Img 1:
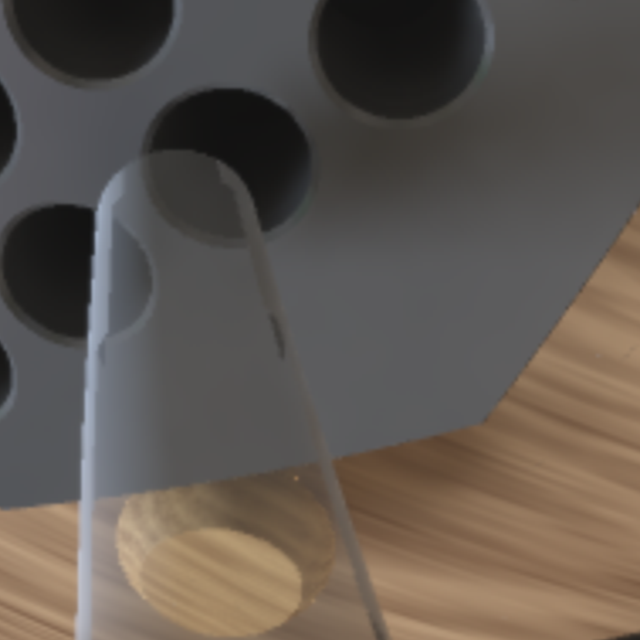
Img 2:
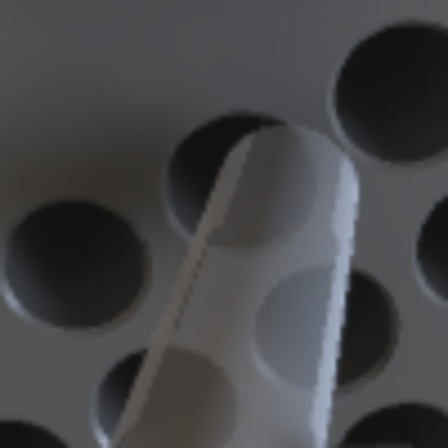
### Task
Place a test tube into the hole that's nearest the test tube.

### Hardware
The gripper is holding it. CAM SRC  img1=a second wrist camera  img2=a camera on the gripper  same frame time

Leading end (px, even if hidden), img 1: x=176, y=220
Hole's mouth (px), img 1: x=229, y=168
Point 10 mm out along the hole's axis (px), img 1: x=221, y=202
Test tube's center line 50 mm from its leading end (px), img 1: x=206, y=475
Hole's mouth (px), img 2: x=238, y=185
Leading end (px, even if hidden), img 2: x=288, y=188
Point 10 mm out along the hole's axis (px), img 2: x=243, y=211
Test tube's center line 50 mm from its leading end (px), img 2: x=243, y=362
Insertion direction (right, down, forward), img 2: [-0.01, -0.13, 0.99]
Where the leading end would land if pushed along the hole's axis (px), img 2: x=283, y=168
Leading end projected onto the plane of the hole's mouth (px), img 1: x=184, y=193
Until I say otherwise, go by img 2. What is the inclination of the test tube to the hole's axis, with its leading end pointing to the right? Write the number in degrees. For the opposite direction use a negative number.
10
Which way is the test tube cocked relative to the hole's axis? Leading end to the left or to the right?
Right
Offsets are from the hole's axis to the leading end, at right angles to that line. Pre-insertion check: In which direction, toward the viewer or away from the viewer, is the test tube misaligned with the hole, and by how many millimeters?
Toward the viewer, 1 mm
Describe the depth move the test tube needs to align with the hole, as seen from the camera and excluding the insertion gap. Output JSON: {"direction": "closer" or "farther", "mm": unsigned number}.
{"direction": "farther", "mm": 1}
